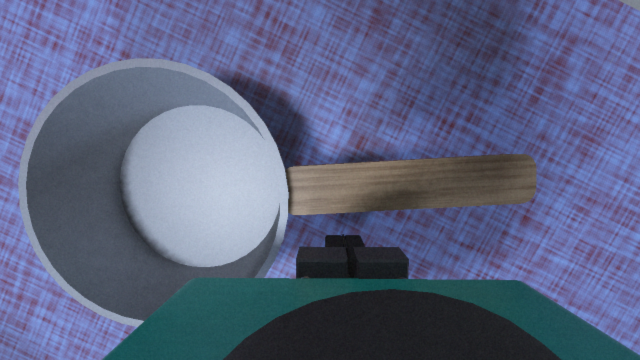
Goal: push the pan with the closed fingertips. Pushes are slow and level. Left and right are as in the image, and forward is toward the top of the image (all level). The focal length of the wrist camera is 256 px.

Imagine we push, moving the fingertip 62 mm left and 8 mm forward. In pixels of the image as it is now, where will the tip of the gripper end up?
(235, 238)

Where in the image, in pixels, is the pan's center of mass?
(203, 190)

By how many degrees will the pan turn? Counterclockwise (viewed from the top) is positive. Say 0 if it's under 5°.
-19

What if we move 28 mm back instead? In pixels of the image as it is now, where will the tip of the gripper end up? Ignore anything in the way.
(342, 298)

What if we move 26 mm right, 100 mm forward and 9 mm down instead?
(388, 79)

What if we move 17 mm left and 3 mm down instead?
(313, 250)

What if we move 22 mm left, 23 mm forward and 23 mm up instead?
(300, 224)

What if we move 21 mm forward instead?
(343, 216)

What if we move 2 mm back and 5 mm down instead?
(341, 252)
